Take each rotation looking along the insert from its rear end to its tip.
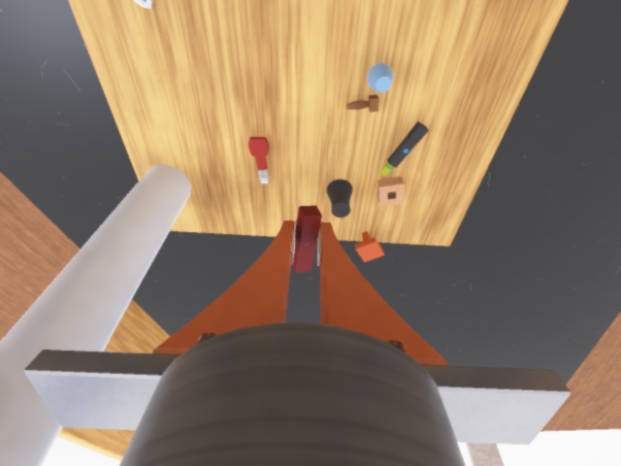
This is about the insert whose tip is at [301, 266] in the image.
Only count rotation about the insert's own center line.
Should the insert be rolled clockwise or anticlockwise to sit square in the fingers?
clockwise
